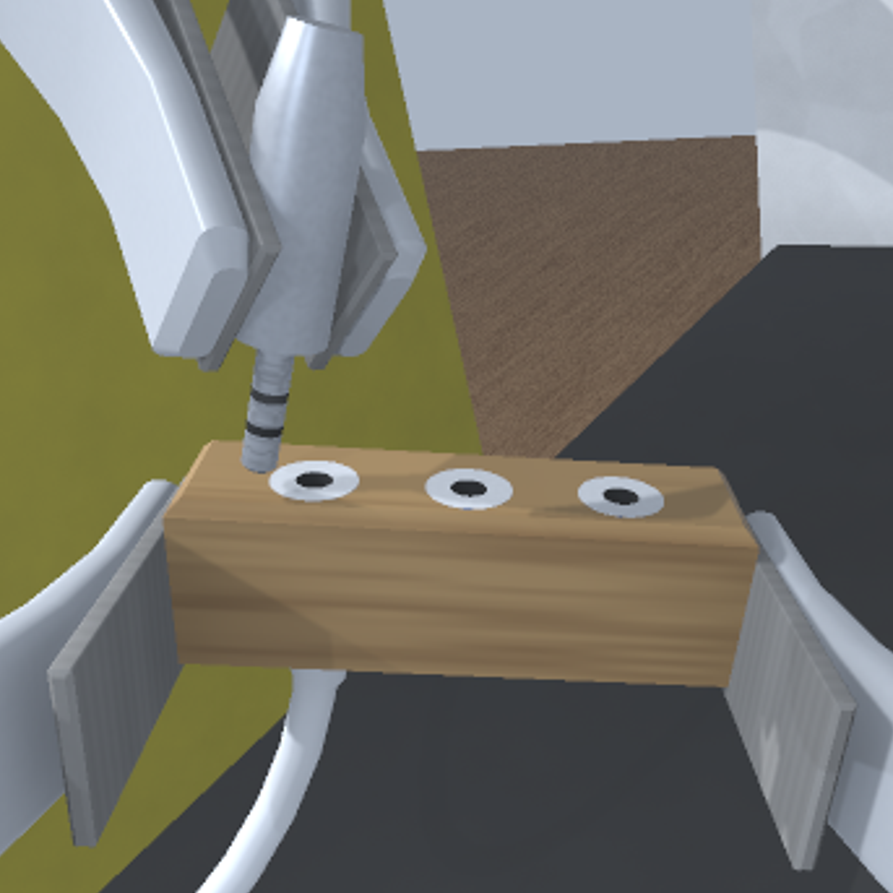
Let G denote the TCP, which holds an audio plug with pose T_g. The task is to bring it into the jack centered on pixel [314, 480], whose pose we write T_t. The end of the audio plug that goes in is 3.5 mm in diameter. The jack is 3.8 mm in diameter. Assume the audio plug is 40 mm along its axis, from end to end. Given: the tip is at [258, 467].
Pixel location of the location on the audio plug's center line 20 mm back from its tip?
[288, 272]
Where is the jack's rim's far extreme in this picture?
[313, 471]
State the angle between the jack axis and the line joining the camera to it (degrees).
63
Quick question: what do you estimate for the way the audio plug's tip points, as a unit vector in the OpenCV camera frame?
[-0.25, 0.85, 0.47]
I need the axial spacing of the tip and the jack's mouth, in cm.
0.21
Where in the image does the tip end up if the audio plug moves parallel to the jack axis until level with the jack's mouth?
[259, 486]
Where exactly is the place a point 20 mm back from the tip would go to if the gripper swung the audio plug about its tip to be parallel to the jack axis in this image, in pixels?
[247, 266]
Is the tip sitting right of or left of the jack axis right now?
Left
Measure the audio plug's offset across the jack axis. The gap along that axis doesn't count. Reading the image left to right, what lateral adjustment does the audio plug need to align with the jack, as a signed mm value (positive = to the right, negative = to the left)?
+5.5 mm
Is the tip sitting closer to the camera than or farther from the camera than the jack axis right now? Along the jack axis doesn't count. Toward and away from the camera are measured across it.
Closer
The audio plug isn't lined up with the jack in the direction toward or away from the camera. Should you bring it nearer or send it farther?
Farther
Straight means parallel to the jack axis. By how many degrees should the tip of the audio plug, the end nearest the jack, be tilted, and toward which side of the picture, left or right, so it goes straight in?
10° to the right
